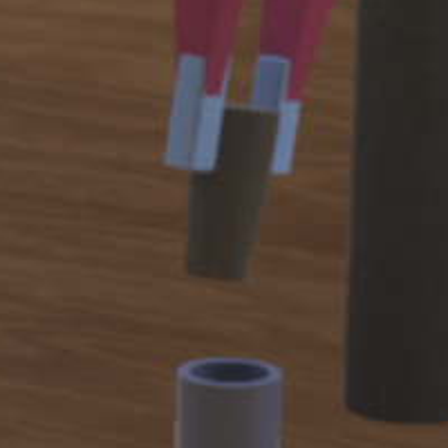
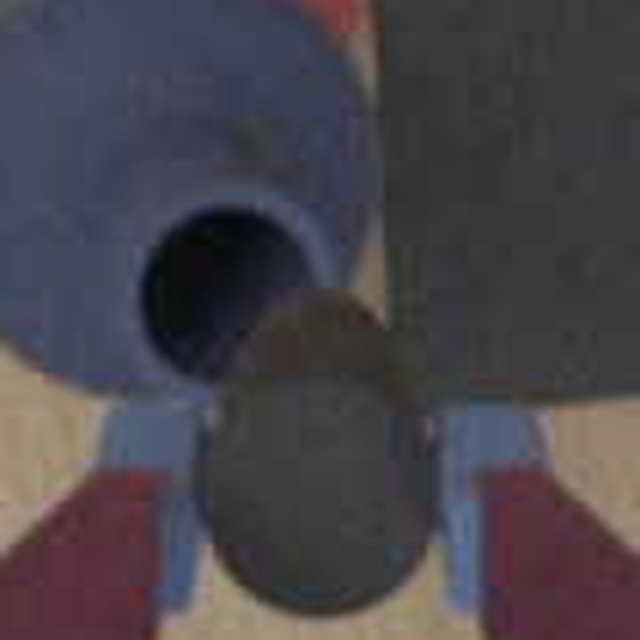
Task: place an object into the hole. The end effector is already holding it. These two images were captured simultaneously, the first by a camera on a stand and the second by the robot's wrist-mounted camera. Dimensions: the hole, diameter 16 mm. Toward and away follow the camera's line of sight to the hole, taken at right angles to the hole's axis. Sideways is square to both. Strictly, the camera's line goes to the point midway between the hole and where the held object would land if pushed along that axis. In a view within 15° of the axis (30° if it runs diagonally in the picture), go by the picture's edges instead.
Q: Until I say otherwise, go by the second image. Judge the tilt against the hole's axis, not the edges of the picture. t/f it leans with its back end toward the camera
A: true

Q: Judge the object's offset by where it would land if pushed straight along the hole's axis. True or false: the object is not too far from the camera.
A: False

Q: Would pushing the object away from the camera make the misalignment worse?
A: Yes

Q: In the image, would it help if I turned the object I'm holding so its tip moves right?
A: No

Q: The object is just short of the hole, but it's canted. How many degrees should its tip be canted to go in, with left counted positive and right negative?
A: +9°
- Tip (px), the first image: (214, 276)
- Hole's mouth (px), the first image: (229, 372)
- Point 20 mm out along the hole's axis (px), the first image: (231, 273)
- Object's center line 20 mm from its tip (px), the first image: (229, 174)
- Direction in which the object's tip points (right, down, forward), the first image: [-0.12, 0.98, 0.15]
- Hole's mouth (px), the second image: (227, 295)
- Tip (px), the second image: (320, 362)
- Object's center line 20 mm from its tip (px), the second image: (320, 438)
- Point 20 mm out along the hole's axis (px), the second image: (262, 358)
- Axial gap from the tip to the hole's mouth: 20 mm
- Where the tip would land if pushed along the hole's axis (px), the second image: (279, 298)
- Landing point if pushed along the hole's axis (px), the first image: (212, 376)

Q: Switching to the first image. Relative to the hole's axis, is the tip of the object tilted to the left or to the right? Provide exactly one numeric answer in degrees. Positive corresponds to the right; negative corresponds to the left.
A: -7

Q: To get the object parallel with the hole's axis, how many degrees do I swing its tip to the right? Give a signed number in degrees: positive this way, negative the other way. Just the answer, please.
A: 7
